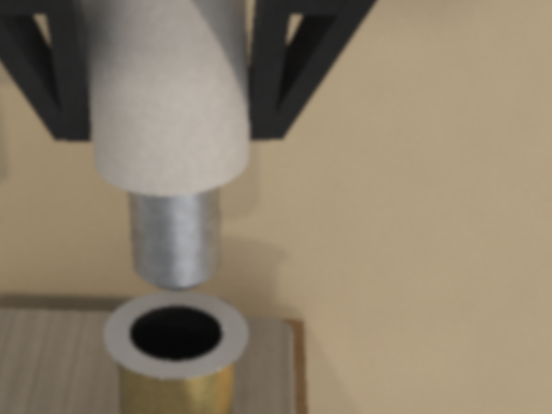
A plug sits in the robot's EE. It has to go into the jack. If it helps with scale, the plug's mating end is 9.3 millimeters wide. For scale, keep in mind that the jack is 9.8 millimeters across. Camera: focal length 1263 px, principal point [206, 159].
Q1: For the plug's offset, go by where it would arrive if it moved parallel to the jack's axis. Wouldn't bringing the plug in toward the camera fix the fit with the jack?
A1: Yes
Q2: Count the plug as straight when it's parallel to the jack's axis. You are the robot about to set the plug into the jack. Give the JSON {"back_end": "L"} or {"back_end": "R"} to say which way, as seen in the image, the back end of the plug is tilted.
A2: {"back_end": "L"}
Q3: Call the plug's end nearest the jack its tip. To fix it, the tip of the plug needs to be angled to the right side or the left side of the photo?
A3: It needs to be angled to the left side.
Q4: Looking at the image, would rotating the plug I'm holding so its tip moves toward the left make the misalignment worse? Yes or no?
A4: No
